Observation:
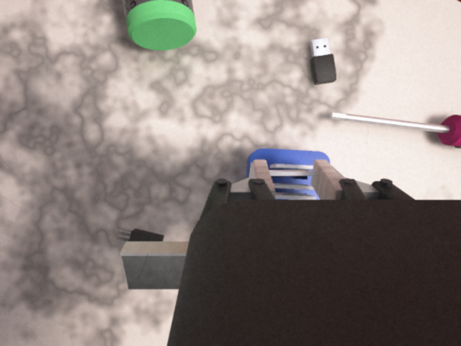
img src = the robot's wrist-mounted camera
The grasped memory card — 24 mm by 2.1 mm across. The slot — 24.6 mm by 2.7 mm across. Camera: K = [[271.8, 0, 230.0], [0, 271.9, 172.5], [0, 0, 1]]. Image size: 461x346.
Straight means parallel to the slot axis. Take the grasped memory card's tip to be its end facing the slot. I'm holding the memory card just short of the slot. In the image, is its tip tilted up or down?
Up
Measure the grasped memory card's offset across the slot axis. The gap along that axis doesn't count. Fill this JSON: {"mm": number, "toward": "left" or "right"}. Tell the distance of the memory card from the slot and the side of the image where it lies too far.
{"mm": 7.6, "toward": "left"}
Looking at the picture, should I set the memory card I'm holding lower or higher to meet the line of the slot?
lower
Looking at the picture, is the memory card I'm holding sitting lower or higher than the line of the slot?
higher
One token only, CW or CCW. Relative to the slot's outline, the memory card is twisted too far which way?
CCW
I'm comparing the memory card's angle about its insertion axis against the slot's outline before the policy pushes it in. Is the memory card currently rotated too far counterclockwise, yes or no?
Yes.
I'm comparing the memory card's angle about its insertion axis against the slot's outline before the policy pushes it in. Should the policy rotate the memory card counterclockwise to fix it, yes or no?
No.
